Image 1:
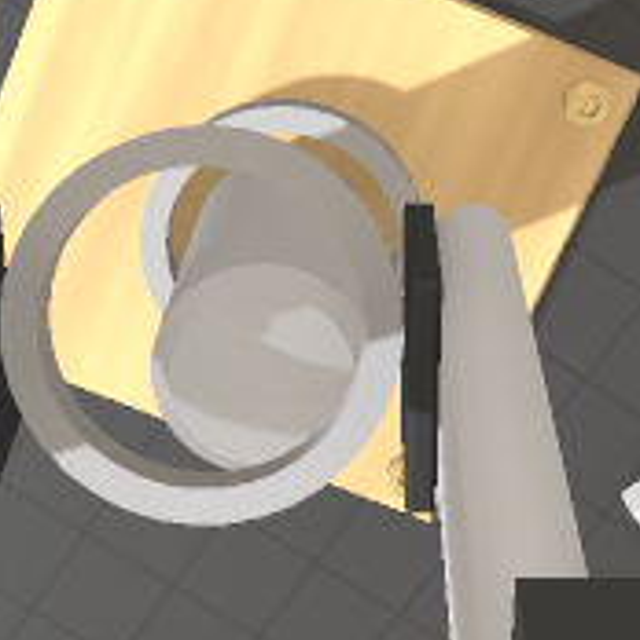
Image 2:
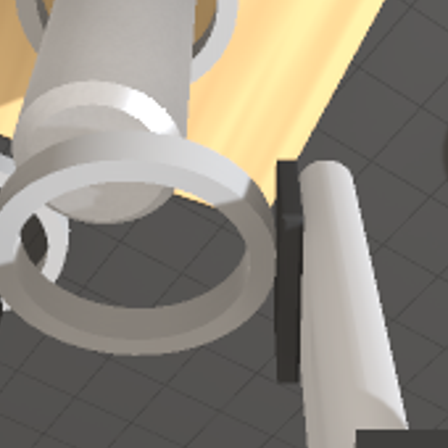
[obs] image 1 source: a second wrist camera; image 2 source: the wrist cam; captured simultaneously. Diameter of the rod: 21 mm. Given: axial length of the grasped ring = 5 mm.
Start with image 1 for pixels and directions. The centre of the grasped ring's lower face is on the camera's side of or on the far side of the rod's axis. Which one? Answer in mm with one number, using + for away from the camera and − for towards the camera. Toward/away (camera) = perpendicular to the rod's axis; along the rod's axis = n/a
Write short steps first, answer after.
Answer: Image 1: leading end at (207, 318), rod at (262, 379)
Image 2: leading end at (134, 234), rod at (97, 164)
Let g be the gap along the axis, d the offset away from image 1's camera, and s the offset to the right in image 1
s ≈ -5.9 mm
In image 1 it looks -4.6 mm out along the axis: 0.37 g + 0.93 d + 0.05 s = -4.6
In image 2 it looks 7.5 mm out along the axis: 0.57 g - 0.82 d + 0.01 s = 7.5
Solving: g = 4.2 mm, d = -6.3 mm
=> -6.3
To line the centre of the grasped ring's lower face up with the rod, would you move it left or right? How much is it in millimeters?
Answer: Right, 5.9 mm
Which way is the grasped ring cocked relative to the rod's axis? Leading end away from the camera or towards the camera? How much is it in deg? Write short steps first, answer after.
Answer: If it were straight, the grasped ring would be seen about 20° from end-on
It's seen about 12° from end-on
Its back end leans 20 - 12 = 8° towards the camera, so its leading end points away from the camera
=> Away, 8°
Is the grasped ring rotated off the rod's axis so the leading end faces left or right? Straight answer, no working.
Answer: Right
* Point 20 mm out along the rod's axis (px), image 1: (248, 472)
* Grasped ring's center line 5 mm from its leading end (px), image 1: (201, 329)
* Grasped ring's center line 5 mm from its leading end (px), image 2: (132, 265)
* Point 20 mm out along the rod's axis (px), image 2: (77, 272)
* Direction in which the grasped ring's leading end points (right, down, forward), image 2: [-0.02, -0.69, 0.72]
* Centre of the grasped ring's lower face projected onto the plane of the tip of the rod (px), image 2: (137, 213)
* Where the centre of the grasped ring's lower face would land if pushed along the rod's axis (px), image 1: (212, 303)
